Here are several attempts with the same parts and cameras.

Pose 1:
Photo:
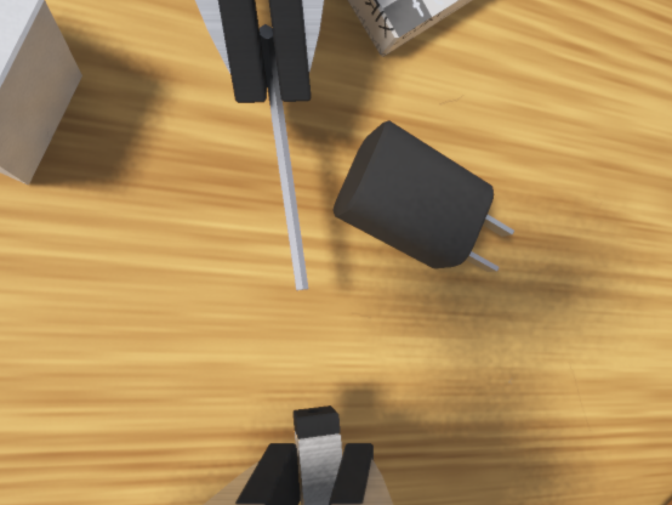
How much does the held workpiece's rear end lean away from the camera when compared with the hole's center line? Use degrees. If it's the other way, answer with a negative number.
-0.4

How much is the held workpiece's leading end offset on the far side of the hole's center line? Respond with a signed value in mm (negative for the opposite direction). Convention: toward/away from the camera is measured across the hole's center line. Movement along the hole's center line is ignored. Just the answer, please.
4

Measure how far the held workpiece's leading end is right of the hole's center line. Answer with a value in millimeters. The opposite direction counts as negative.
-1
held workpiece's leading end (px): (302, 290)
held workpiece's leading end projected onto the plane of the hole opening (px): (312, 408)

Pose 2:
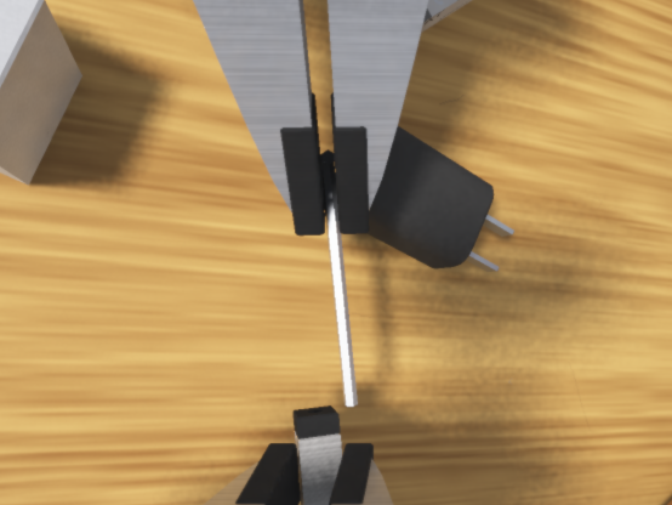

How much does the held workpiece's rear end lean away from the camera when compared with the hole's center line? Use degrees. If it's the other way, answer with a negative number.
-1.8

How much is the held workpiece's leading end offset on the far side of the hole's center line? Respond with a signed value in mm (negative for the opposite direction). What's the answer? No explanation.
2

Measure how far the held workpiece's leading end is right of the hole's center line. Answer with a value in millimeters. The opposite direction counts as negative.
9
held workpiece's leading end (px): (351, 405)
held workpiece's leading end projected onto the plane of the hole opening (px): (351, 406)

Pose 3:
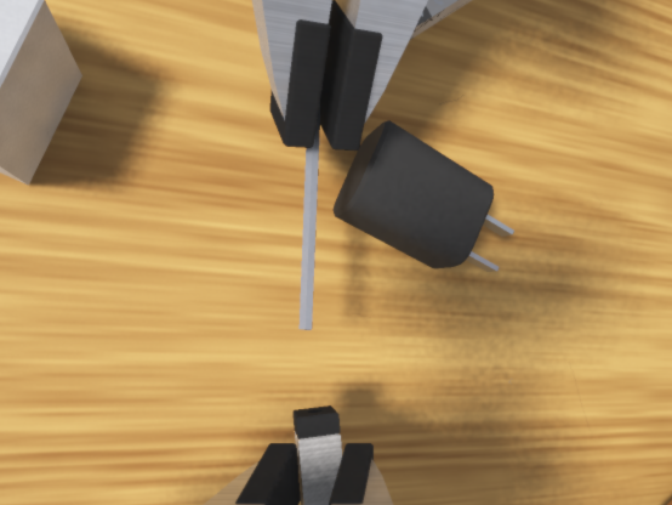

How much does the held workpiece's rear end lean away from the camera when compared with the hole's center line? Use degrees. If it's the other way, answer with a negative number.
0.7

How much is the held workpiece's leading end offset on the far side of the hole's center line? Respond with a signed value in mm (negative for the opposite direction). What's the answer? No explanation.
-1

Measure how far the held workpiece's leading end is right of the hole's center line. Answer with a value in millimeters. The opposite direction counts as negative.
-1
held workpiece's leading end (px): (305, 329)
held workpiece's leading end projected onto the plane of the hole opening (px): (312, 412)

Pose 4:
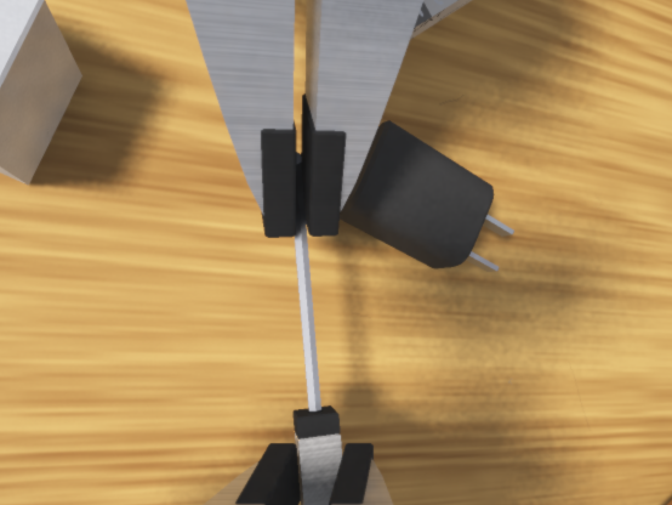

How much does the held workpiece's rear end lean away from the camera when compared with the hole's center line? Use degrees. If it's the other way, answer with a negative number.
0.0

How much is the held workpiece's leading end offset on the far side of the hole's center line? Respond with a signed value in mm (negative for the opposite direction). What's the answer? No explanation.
0

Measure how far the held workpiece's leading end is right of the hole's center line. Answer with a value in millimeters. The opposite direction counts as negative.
0
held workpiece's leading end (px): (315, 410)
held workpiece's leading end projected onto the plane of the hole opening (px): (315, 411)

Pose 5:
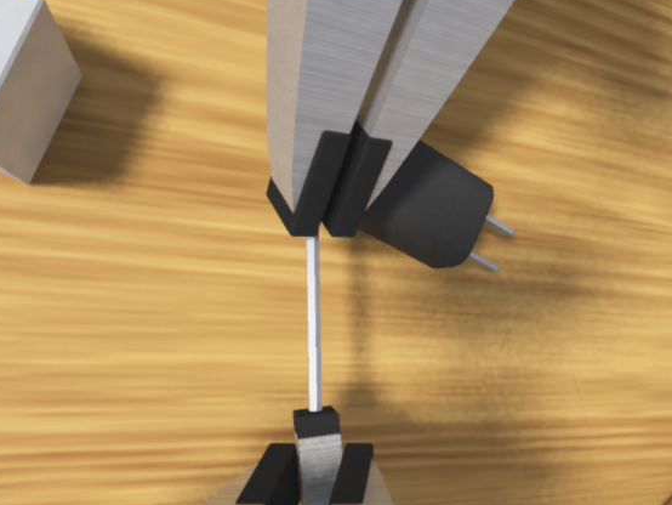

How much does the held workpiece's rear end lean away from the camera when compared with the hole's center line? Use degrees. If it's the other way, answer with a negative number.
2.7

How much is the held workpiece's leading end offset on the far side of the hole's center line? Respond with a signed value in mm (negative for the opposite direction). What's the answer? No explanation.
-1

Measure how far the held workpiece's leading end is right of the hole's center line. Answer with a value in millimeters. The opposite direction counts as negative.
0
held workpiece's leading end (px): (315, 410)
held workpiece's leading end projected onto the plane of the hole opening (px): (315, 412)

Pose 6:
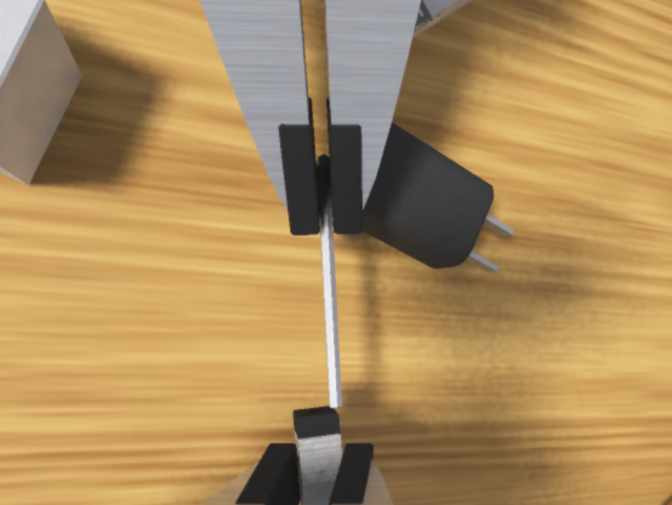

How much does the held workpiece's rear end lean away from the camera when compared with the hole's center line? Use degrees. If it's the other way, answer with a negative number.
1.8

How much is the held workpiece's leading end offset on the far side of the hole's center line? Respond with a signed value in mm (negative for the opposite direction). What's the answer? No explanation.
2

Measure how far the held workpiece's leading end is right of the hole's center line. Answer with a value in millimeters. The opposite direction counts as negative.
5
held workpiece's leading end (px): (335, 406)
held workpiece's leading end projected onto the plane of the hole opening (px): (335, 407)

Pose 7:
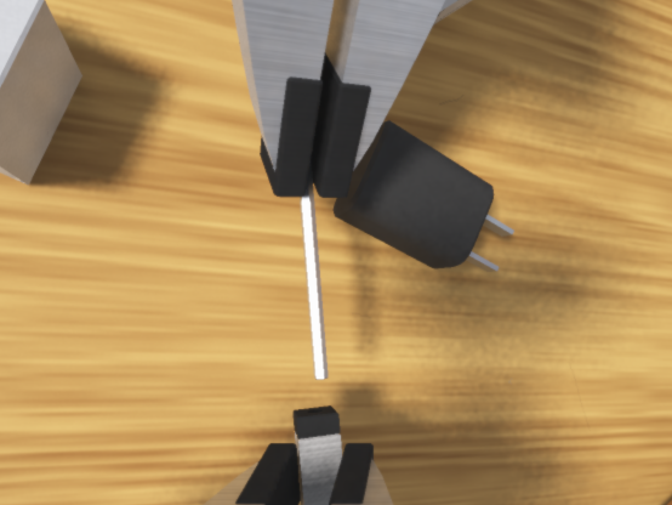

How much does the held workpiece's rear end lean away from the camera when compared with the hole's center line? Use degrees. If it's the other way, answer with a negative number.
-1.6

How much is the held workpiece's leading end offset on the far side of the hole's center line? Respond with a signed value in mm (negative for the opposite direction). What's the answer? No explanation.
-3

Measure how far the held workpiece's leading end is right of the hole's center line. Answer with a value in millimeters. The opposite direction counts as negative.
2
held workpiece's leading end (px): (321, 378)
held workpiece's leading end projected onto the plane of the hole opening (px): (324, 412)

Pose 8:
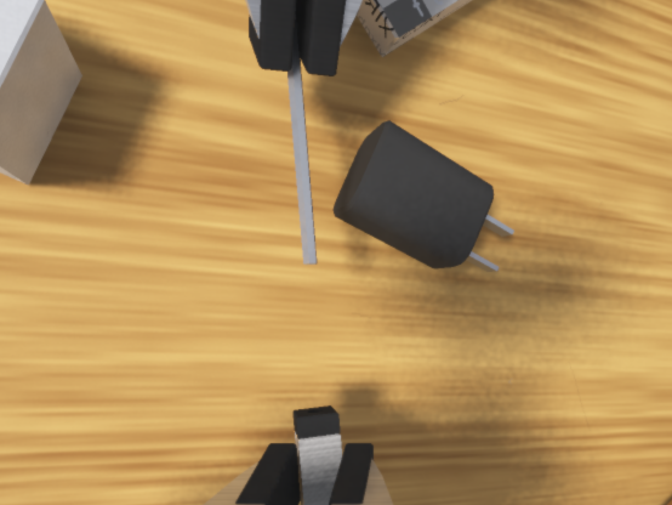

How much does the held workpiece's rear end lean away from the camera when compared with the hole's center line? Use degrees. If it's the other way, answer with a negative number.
0.4

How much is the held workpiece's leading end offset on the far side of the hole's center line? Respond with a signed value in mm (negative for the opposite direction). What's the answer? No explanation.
-3

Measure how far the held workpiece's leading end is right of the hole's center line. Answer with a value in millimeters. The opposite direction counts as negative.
2
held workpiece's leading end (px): (310, 264)
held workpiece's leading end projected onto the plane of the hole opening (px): (322, 413)
